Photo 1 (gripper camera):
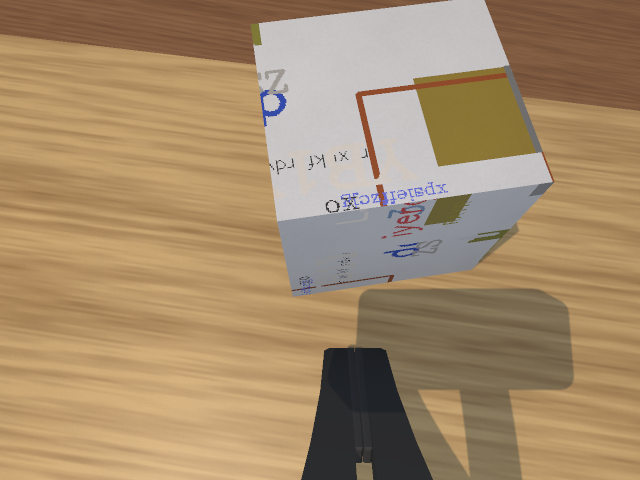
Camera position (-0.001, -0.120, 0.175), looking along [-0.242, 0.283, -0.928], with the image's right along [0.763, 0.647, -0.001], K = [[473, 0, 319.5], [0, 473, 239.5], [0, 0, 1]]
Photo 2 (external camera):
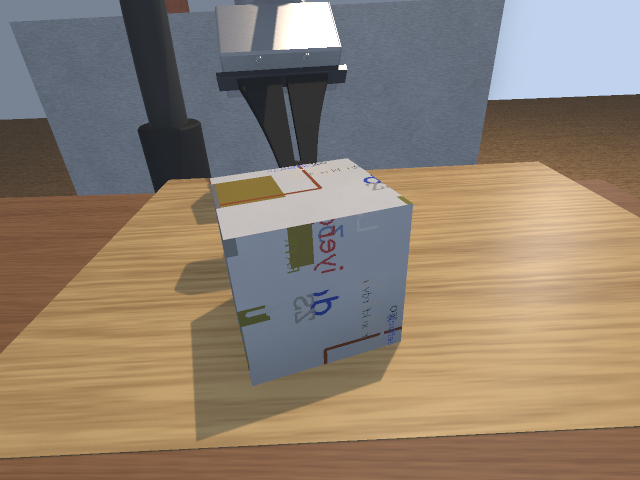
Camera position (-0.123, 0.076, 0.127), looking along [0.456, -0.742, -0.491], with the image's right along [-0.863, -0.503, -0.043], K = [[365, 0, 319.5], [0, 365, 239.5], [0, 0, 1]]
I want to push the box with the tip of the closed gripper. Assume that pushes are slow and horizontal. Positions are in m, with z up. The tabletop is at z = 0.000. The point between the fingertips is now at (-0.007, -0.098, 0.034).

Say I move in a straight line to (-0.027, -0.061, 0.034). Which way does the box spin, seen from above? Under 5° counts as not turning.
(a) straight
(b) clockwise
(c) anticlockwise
a

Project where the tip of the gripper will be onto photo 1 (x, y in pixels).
(377, 224)

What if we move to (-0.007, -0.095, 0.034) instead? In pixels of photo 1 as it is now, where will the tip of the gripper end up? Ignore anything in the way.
(360, 345)

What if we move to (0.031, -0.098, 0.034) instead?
(461, 443)
